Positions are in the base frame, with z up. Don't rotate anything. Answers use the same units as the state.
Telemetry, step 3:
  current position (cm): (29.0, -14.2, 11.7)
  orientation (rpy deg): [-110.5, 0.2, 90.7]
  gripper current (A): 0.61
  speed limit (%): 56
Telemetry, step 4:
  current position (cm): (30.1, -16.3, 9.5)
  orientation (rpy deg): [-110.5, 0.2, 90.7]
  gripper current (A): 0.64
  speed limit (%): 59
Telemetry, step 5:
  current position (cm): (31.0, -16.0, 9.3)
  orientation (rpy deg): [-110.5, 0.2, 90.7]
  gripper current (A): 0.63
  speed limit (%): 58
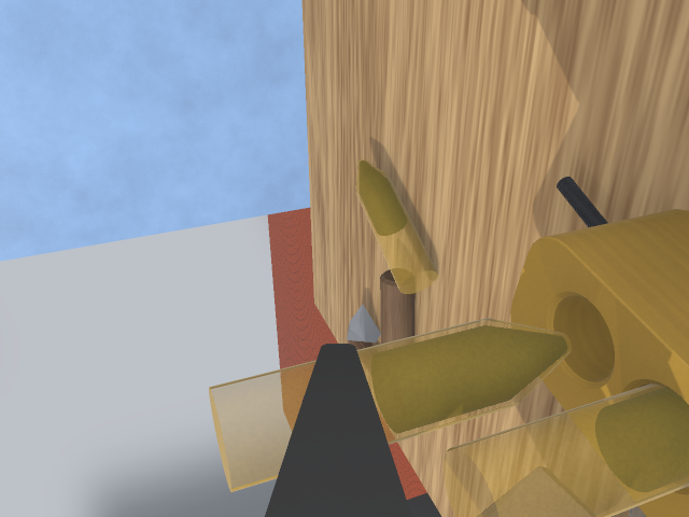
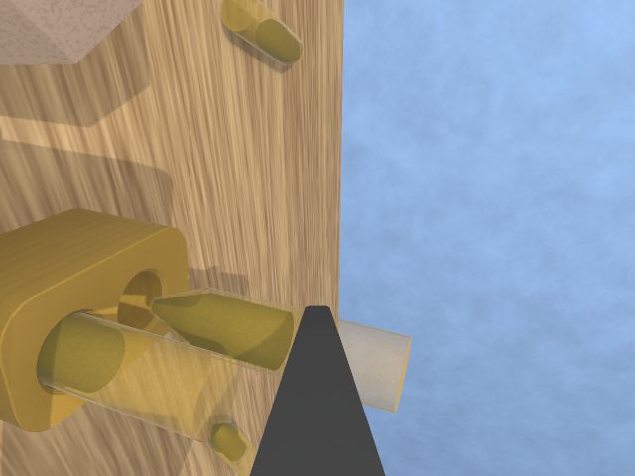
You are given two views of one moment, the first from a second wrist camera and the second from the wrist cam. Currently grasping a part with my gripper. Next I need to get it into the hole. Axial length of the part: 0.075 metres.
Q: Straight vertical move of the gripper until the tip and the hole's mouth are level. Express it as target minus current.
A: (0.0, 0.0, -0.4)
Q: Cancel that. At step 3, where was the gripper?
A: (29.0, -14.2, 11.7)
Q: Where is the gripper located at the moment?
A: (31.0, -16.0, 9.3)
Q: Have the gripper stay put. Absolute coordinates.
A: (31.0, -16.0, 9.3)
